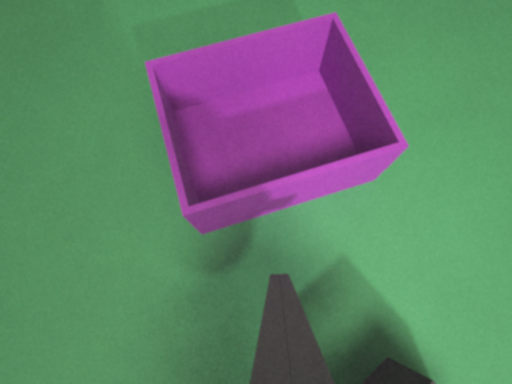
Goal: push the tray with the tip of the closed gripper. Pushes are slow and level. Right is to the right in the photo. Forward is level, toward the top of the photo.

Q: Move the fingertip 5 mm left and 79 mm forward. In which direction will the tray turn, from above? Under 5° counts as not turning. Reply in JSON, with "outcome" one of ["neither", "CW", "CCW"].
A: {"outcome": "neither"}

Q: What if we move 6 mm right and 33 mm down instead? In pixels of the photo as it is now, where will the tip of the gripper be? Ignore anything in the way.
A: (285, 278)

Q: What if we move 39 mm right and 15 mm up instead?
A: (362, 274)
